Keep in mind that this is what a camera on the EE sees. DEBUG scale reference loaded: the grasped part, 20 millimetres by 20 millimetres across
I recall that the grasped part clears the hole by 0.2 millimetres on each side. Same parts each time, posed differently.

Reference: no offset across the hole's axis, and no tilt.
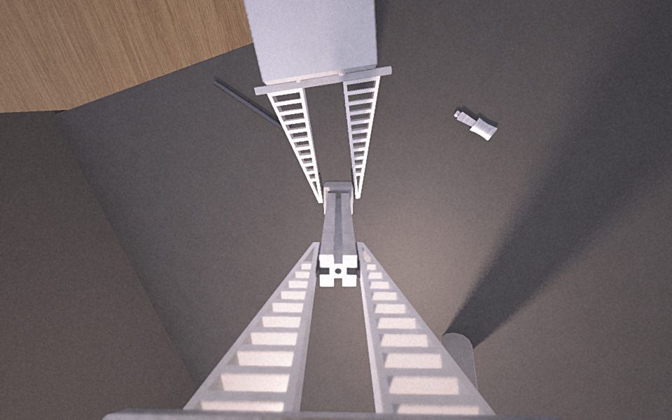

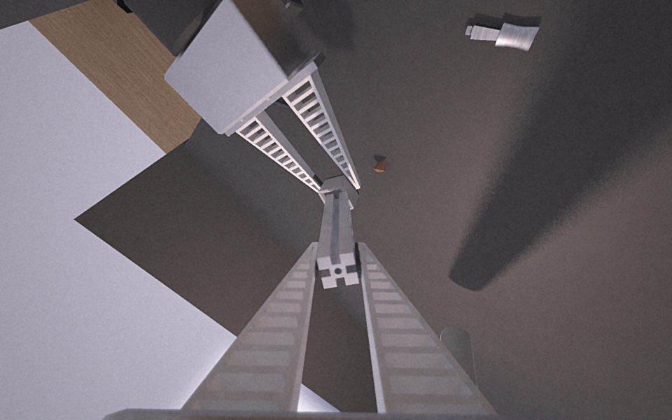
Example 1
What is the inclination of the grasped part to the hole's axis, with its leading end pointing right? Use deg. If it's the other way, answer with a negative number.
-8

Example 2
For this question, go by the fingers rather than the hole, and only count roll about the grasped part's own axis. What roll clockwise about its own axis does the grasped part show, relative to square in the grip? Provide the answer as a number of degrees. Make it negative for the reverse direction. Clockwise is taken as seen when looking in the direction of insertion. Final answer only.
-11

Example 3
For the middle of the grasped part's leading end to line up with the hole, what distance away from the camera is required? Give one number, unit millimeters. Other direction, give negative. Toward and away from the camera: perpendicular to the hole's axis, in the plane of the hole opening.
4.9

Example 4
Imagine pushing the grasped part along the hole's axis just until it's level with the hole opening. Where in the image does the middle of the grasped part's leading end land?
x=340, y=198

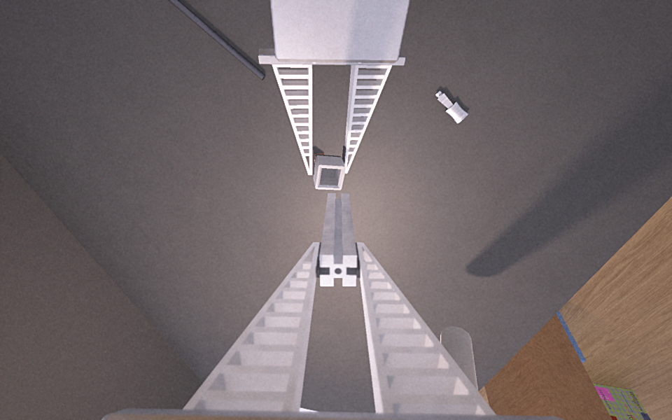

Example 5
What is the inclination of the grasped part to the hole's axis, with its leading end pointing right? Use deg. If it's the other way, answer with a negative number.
6

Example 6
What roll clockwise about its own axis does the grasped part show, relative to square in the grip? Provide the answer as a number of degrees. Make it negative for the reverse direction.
0

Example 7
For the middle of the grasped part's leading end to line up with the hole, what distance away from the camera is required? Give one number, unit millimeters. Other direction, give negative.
-8.8

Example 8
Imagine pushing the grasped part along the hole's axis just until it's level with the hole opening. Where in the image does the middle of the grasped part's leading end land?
x=332, y=184

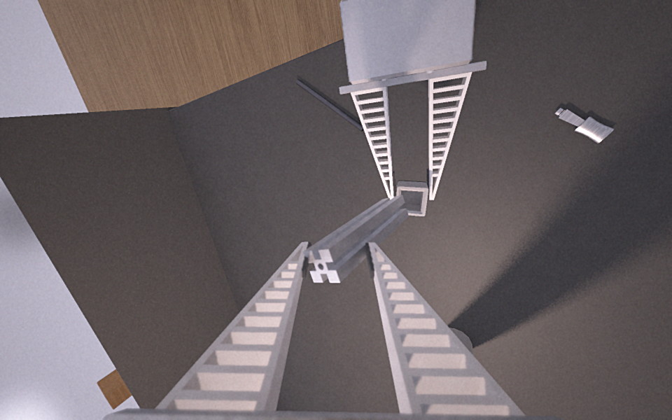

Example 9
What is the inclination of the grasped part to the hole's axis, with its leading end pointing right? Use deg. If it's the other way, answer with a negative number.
19

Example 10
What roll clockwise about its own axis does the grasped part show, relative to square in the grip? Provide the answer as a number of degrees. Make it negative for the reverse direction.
-22

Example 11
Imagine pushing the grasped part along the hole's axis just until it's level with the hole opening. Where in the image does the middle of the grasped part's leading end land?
x=396, y=200

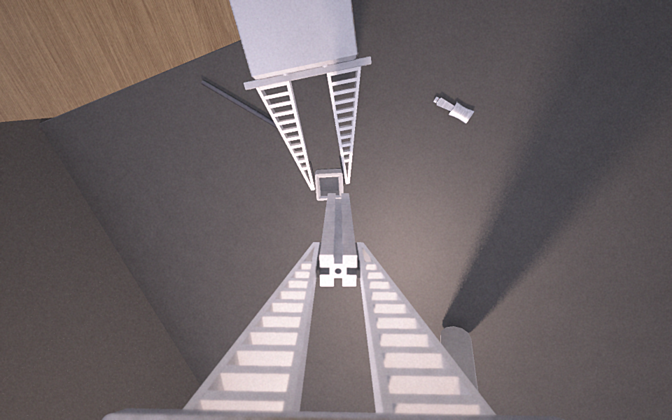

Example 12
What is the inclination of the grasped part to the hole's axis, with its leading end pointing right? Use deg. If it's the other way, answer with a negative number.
3

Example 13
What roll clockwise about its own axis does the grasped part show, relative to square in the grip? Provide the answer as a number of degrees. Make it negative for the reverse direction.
0

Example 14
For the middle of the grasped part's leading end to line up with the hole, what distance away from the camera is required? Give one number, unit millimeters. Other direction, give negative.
-9.1

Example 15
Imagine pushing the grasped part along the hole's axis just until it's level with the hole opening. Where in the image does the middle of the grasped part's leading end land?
x=337, y=194

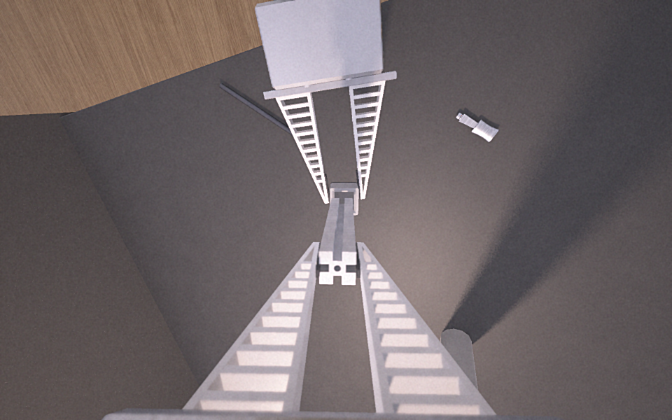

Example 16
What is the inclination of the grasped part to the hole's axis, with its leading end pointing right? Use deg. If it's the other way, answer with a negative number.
2

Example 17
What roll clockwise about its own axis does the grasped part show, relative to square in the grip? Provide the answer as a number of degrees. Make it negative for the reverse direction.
0

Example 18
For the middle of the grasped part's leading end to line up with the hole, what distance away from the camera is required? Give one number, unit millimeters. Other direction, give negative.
-2.1

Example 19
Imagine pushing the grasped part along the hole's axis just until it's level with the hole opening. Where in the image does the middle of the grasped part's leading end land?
x=341, y=203

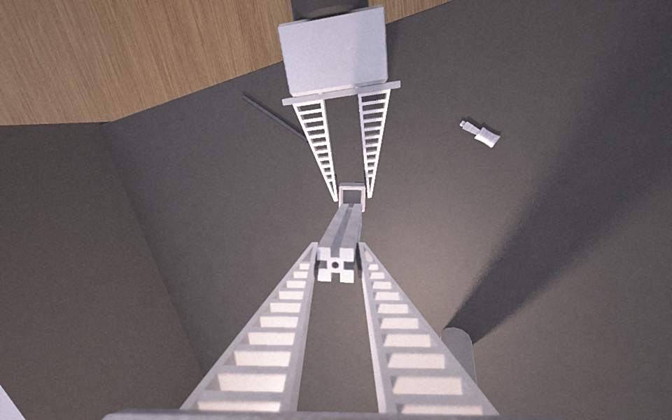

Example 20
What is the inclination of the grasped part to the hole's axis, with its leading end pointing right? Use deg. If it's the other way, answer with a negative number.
4

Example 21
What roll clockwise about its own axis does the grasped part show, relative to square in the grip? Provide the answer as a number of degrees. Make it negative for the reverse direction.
-1

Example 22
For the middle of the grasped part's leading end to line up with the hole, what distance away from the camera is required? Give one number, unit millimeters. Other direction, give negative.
-5.0

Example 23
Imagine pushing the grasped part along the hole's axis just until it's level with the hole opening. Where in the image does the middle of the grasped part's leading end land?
x=351, y=203

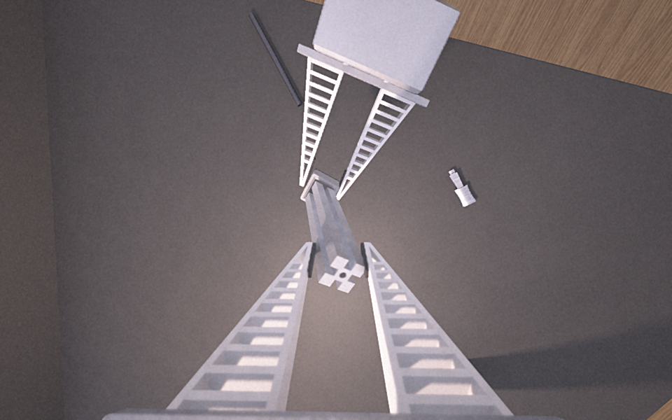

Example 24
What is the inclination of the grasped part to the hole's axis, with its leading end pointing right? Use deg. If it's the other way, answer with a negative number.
-12

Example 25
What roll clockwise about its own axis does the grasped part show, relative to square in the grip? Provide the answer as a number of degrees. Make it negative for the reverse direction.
32

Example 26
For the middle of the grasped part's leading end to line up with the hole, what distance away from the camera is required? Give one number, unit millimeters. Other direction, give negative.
0.0

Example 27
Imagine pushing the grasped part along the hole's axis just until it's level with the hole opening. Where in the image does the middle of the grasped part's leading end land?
x=319, y=193
